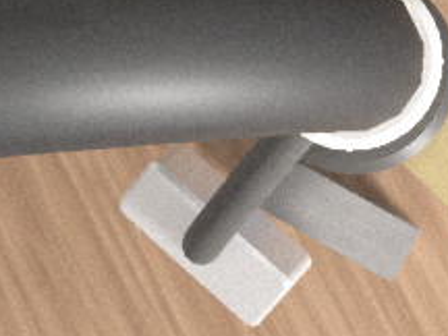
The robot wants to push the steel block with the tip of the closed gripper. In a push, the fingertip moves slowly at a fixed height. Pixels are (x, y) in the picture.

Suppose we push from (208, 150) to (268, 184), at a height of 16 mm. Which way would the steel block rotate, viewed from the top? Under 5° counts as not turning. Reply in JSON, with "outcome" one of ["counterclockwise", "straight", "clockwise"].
{"outcome": "straight"}
